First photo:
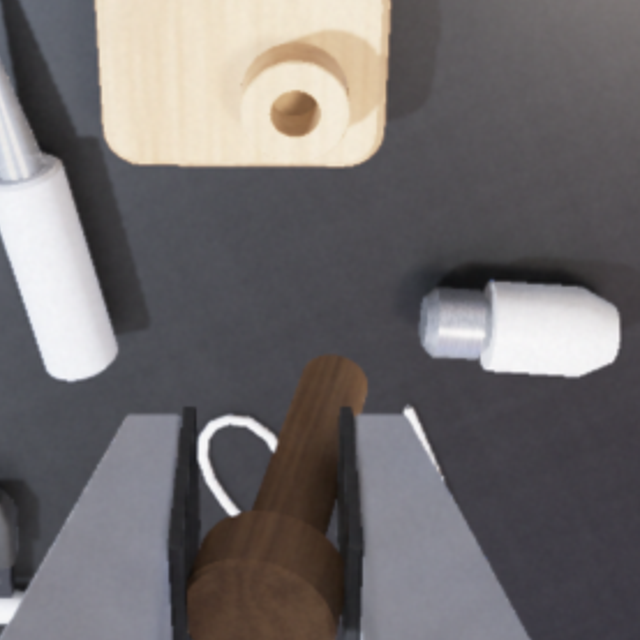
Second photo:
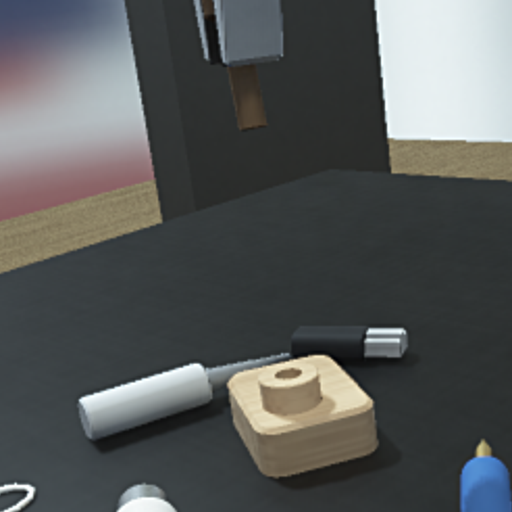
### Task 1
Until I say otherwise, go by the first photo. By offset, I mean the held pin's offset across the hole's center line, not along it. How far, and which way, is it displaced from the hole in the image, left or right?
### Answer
4.1 mm right
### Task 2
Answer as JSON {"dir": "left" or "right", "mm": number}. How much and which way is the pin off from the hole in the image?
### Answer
{"dir": "right", "mm": 4.1}
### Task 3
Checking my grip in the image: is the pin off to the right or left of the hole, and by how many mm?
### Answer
Right, 4.1 mm
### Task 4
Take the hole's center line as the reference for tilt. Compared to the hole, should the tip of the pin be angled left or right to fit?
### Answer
Left.
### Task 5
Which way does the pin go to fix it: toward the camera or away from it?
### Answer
Toward the camera, 1.7 mm.
